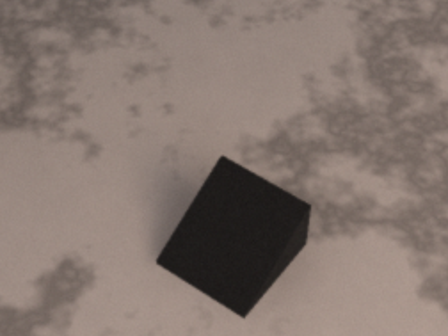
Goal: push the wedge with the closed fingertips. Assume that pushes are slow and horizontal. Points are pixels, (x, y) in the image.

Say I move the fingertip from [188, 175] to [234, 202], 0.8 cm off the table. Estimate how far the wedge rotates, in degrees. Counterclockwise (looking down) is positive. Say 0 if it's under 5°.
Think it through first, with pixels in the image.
In the image, it goes mostly right.
The center of mass is at [241, 230]. Projected to the push's height, it's at [241, 235].
The push's line passes above the center of mass.
Pushing right, above the center of mass, turns it clockwise.
Answer: -9
